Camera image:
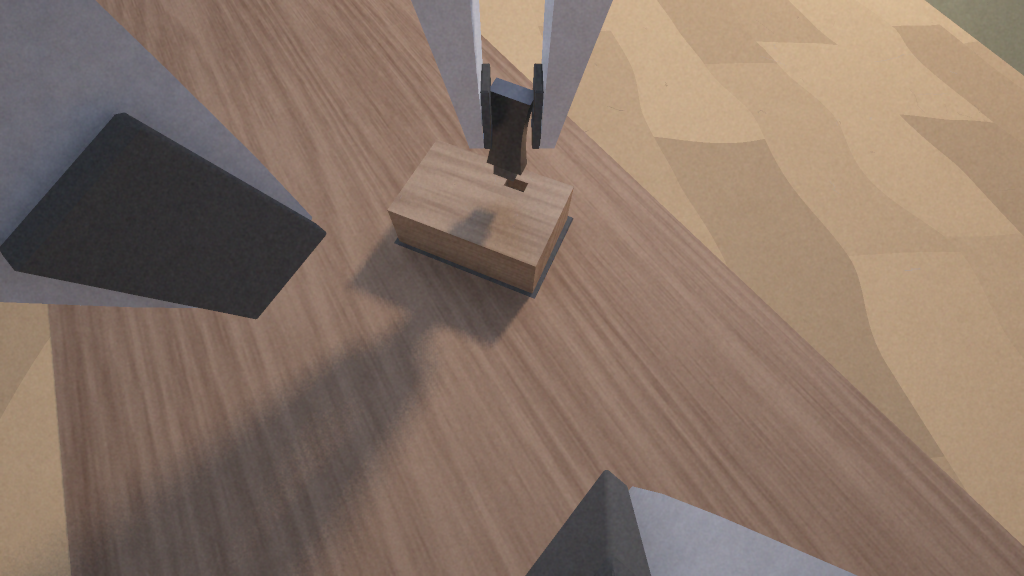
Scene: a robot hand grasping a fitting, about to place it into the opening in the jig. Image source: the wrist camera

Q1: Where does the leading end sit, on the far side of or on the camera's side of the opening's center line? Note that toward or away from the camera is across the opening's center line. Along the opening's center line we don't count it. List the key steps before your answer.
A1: Leading end at (506, 173), opening at (516, 184)
Gap along the axis ≈ 9.1 mm
Pushed straight in, it lands at (506, 190)
Its miss has a component of 5.9 px towards the camera
Scale that way ≈ 2.08 px/mm
Offset = 5.9 / 2.08 = 2.8 mm
Answer: camera's side

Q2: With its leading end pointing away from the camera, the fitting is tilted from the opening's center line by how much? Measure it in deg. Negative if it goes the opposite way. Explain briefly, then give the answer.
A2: Leading end at (506, 173)
30 mm back along its center line: (511, 106)
If it were straight, that would be at (505, 104)
The difference has a component of 1.7 px towards the camera
At about 2.37 px/mm, that's 1.7 / 2.37 = 0.7 mm
Its back end leans asin(0.7 / 30) = 1° that way, so its leading end points away from the camera
Answer: 1

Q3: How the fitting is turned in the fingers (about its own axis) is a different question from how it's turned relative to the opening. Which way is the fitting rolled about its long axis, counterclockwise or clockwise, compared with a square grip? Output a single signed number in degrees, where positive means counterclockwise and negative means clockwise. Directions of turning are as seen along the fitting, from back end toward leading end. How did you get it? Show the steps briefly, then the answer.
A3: Across its leading end, its midline runs from (496, 169) to (515, 177)
Square in the fingers, that would run from (495, 173) to (516, 174)
So it's rolled about 23° clockwise
Answer: -23

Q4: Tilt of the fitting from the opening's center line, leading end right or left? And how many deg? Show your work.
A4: Leading end at (506, 173)
30 mm back along its center line: (511, 106)
If it were straight, that would be at (505, 104)
The difference has a component of 5.8 px right
At about 3.37 px/mm, that's 5.8 / 3.37 = 1.7 mm
Its back end leans asin(1.7 / 30) = 3° that way, so its leading end points left
Answer: 3° left

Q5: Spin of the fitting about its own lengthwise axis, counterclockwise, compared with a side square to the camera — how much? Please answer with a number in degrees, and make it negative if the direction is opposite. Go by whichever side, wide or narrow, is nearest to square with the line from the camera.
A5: -19
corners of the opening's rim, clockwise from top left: (508, 176), (528, 183), (523, 192), (503, 185)
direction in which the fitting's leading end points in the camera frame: [-0.07, 0.43, 0.90]
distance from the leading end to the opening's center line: 4.7 mm
